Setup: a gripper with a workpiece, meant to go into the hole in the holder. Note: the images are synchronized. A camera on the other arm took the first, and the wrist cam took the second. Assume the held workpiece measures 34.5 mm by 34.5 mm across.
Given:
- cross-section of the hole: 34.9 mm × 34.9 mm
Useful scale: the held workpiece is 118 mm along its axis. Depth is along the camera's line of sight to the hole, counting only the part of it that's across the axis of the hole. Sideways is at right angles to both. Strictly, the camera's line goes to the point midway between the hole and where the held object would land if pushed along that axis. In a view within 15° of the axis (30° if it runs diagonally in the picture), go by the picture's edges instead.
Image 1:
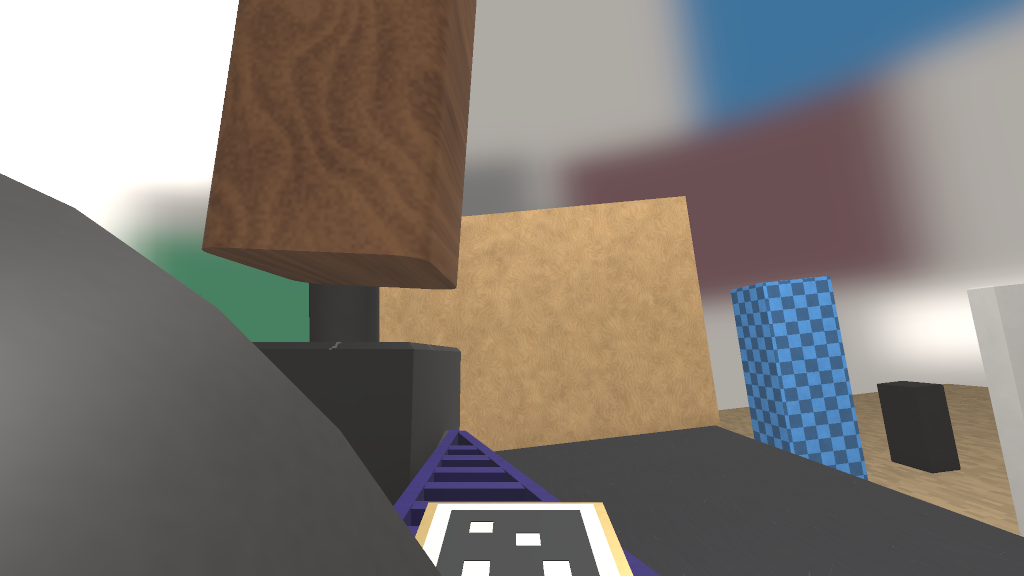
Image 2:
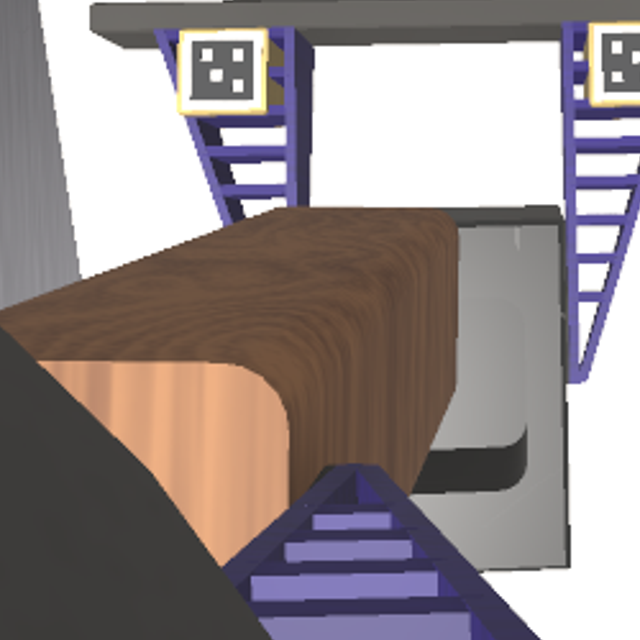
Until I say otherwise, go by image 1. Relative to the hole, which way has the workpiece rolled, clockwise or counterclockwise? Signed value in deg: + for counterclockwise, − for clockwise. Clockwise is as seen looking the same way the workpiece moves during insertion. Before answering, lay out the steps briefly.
Across its tip, its midline runs from [254, 268] to [445, 277]
Matched to the hole, that would run from [253, 267] to [446, 277]
So it's rolled about 2° clockwise
Answer: -2
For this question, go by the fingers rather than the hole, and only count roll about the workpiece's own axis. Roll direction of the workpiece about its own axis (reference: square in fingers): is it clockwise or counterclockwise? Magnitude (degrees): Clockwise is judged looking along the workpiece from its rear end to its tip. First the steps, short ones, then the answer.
Across its tip, its midline runs from [254, 268] to [445, 277]
Square in the fingers, that would run from [253, 267] to [446, 277]
So it's rolled about 2° clockwise
Answer: Clockwise, 2°
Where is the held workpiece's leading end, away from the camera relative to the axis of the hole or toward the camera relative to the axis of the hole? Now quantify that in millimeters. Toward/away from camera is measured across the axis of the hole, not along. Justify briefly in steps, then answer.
Image 1: tip at [349, 272], hole at [324, 345]
Image 2: tip at [356, 308], hole at [429, 396]
Let g be the gap along the axis, d the offset away from image 1's camera, and s the offset to the right in image 1
s ≈ 3.8 mm
In image 1 it looks 12.9 mm out along the axis: 1.0 g - 0.02 d = 12.9
In image 2 it looks -10.5 mm out along the axis: 0.25 g + 0.75 d + 0.61 s = -10.5
Solving: g = 12.5 mm, d = -21.2 mm
Answer: Toward, 21.2 mm
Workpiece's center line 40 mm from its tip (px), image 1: [371, 65]
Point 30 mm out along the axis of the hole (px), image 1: [332, 209]
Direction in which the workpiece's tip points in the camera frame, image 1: [-0.05, 0.99, -0.14]
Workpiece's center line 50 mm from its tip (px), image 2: [282, 377]
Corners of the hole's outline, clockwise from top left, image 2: [330, 303], [524, 296], [528, 490], [333, 498]
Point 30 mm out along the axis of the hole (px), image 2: [414, 444]
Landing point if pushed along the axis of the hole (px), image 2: [366, 295]
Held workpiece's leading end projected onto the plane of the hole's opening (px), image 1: [346, 343]
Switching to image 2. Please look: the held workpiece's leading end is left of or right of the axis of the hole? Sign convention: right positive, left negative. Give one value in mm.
-11.4
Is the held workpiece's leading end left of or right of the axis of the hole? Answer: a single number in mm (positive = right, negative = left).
-11.4
